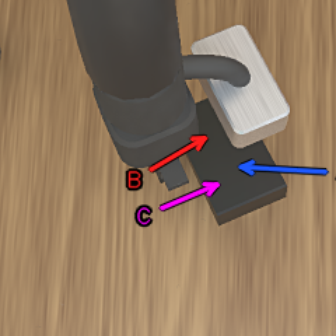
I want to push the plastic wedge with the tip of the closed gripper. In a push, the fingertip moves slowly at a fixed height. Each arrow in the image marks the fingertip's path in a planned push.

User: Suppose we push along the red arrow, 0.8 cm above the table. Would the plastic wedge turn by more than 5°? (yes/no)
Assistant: yes

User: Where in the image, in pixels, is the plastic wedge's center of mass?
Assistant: (232, 166)

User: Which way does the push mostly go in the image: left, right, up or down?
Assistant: right
